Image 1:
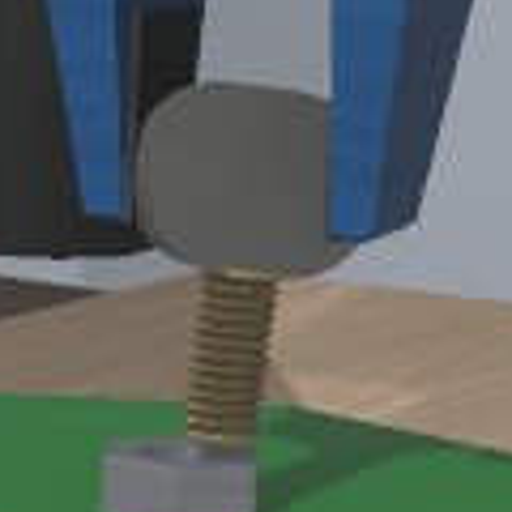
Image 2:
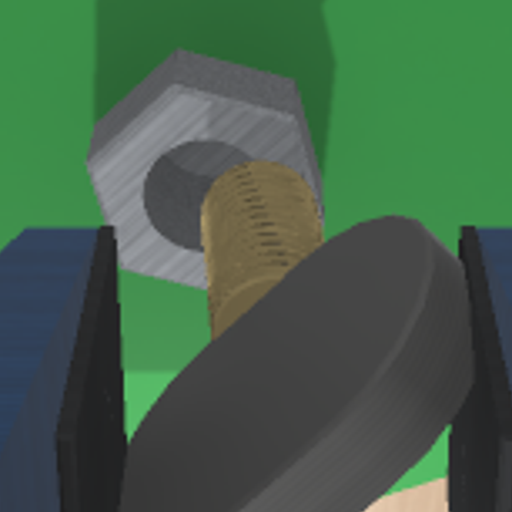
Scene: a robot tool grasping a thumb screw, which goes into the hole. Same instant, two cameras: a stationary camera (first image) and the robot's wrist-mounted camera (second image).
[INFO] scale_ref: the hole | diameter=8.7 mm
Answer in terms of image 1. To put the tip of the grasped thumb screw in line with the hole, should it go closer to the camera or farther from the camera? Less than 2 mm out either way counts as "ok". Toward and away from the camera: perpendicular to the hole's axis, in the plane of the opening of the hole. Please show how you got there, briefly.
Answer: Image 1: tip at [218, 436], hole at [182, 452]
Image 2: tip at [259, 211], hole at [206, 196]
Let g be the gap along the axis, d the offset away from image 1's camera, and s the offset to the right in image 1
s ≈ 3.5 mm
In image 1 it looks 1.7 mm out along the axis: 0.98 g + 0.2 d = 1.7
In image 2 it looks 0.7 mm out along the axis: 0.47 g - 0.82 d - 0.34 s = 0.7
Solving: g = 2.0 mm, d = -1.2 mm
Answer: ok

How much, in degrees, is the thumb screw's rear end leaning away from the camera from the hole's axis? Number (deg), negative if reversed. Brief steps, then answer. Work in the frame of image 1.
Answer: If it were straight, the thumb screw would be seen about 79° from end-on
It's seen about 80° from end-on
Its rear end leans 80 - 79 = 1° farther from the camera, so its tip points closer to the camera
Answer: 1

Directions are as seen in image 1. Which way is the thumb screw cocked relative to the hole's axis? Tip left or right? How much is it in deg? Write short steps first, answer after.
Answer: Tip at [218, 436]
30 mm back along its center line: [263, 122]
If it were straight, that would be at [236, 120]
The difference has a component of 26.9 px right
At about 10.62 px/mm, that's 26.9 / 10.62 = 2.5 mm
Its rear end leans asin(2.5 / 30) = 5° that way, so its tip points left
Answer: 5° left
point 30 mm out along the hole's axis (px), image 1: [198, 138]
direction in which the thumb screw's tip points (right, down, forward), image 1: [-0.14, 0.94, 0.30]
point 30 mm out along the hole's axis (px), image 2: [184, 468]
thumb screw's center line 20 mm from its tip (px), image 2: [282, 366]
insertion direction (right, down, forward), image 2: [-0.01, -0.44, 0.90]
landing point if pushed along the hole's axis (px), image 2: [259, 197]
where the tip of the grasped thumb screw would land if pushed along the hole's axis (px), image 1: [217, 456]

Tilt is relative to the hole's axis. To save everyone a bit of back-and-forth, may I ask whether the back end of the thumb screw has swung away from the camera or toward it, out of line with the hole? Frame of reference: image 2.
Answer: Toward

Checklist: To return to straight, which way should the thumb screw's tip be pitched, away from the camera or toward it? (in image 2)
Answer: The tip should be pitched 3° toward the camera.
